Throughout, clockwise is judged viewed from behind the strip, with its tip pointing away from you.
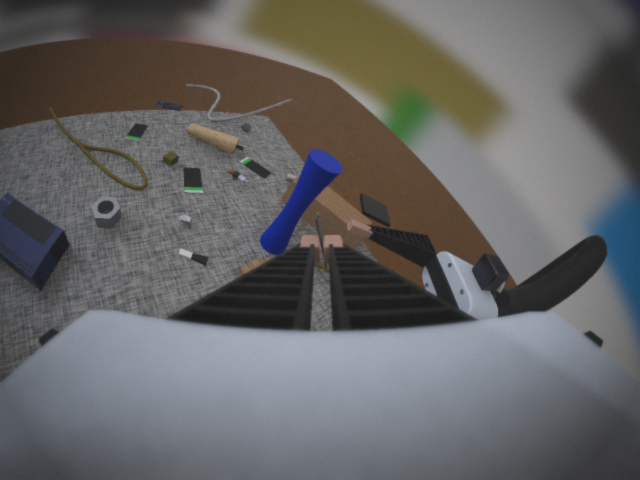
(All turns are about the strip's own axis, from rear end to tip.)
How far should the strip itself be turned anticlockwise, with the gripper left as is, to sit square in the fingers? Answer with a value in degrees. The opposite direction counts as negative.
-12

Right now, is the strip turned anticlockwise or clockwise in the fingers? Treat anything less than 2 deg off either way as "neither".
Anticlockwise
